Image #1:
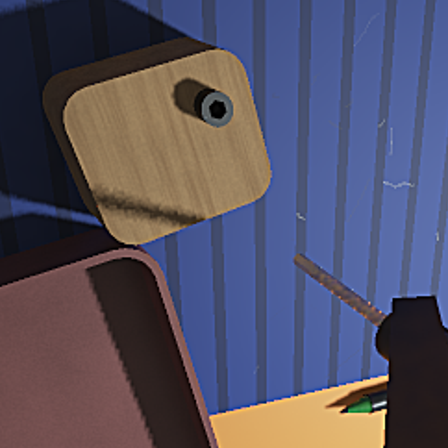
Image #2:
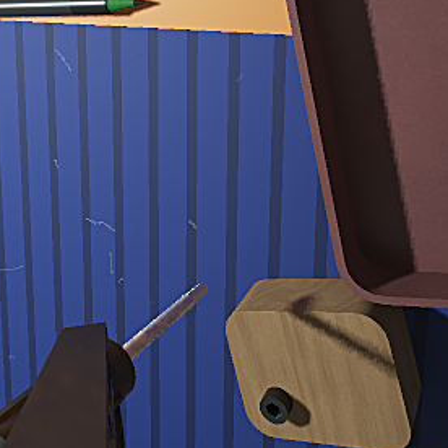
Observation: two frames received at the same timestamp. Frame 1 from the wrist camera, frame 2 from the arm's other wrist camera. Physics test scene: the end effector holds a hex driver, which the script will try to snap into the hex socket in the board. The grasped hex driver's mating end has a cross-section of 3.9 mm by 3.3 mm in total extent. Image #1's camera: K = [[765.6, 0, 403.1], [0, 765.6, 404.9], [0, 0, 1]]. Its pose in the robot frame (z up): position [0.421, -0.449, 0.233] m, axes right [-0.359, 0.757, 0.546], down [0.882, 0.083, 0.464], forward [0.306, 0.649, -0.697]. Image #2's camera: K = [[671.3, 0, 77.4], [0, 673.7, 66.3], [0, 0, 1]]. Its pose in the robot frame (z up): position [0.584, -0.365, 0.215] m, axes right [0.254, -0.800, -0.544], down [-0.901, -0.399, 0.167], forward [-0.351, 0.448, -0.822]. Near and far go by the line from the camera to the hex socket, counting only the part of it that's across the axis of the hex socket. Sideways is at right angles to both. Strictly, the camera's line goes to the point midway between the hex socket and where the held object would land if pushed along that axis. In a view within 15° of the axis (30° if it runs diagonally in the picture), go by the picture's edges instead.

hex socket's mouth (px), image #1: (217, 109)
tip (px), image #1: (298, 258)
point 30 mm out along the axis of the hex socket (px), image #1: (265, 134)
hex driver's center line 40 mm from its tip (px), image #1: (374, 315)
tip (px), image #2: (203, 288)
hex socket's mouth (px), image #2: (273, 410)
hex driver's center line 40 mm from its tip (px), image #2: (133, 347)
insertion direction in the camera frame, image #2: [0.54, -0.17, 0.82]
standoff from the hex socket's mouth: 10 mm
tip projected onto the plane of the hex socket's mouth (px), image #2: (215, 274)
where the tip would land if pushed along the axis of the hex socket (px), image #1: (283, 248)
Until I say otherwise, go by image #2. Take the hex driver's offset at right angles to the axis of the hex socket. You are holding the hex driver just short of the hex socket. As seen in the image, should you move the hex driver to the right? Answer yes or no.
Yes
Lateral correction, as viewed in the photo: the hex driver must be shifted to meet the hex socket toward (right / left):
Right
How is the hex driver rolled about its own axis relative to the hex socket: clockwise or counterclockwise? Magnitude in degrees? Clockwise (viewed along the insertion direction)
Unclear from this view: somewhere between 8 degrees clockwise and 21 degrees counterclockwise. A closer look or another angle would help.
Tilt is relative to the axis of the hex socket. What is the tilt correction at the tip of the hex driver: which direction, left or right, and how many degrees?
Left, 4°
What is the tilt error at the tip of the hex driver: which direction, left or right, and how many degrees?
Right, 4°
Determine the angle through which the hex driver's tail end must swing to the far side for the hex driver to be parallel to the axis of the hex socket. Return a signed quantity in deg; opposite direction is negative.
+1
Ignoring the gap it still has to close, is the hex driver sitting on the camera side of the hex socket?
Yes
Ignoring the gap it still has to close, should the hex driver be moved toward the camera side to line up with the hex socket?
No
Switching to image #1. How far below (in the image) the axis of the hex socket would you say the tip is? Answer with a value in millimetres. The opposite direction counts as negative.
+42
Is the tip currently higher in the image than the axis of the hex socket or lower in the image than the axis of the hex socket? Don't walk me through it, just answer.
lower
